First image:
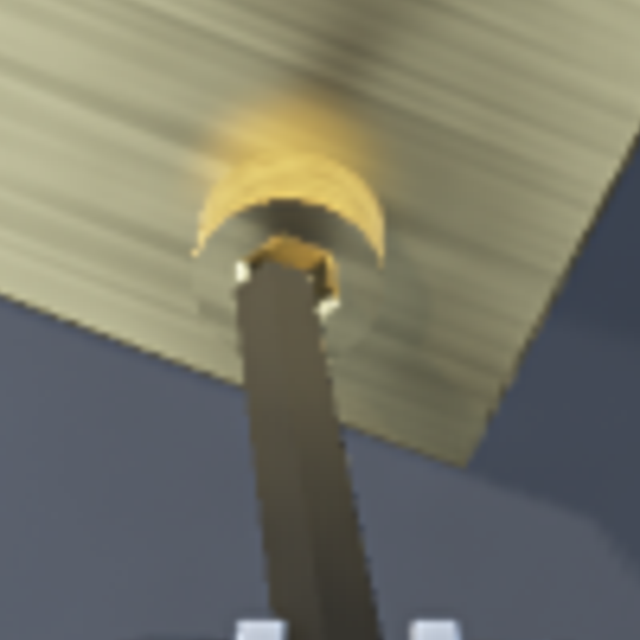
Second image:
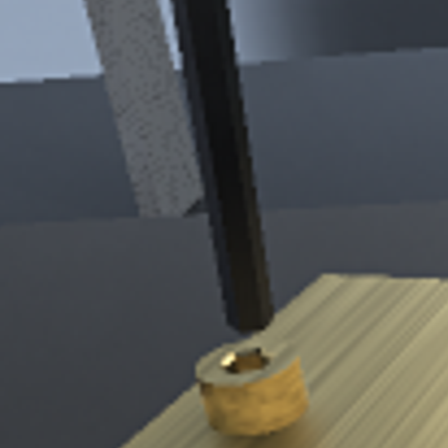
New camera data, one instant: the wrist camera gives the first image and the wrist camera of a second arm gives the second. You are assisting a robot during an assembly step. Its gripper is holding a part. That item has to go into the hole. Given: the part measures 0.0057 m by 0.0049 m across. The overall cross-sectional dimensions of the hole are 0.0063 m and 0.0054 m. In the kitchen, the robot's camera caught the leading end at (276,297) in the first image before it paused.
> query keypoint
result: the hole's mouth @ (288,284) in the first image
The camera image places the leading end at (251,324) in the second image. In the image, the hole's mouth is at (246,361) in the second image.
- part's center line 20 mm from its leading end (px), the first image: (299,448)
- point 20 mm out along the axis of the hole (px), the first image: (275,451)
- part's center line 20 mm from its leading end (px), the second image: (225,165)
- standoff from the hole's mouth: 4.5 mm
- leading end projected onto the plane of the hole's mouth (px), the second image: (259,357)
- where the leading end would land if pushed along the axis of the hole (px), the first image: (279,264)
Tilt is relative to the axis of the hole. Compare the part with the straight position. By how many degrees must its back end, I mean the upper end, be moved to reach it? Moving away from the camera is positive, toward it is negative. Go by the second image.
+7°
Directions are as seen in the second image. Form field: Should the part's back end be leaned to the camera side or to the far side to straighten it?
The back end should be leaned 7° to the far side.
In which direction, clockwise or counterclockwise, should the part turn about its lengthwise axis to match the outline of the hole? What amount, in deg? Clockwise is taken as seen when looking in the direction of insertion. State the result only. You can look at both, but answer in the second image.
4° clockwise
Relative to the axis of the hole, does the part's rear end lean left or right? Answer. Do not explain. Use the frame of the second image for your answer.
right
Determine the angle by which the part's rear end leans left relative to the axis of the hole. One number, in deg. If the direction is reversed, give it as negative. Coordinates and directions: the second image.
-3
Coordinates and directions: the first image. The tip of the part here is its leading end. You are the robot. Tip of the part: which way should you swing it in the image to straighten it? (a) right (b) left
a
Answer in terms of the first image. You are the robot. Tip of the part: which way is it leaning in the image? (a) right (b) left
b
